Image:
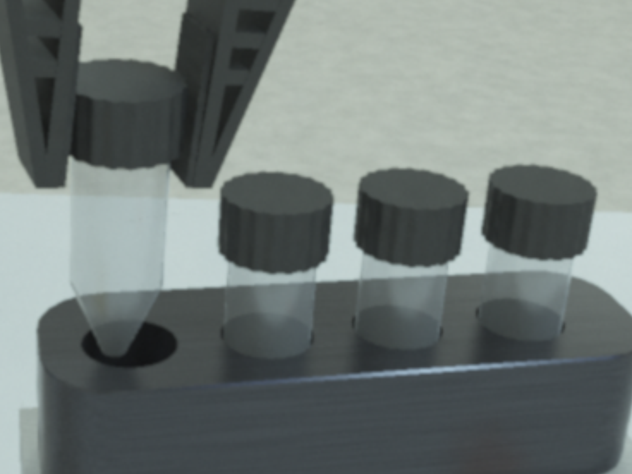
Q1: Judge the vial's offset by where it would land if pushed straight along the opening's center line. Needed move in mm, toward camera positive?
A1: -2.6 mm
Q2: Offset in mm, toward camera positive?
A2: 2.6 mm
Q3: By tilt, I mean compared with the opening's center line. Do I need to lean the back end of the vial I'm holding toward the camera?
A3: No.
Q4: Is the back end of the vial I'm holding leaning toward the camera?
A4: Yes.
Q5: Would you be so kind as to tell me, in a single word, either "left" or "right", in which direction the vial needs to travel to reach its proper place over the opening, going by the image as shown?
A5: right
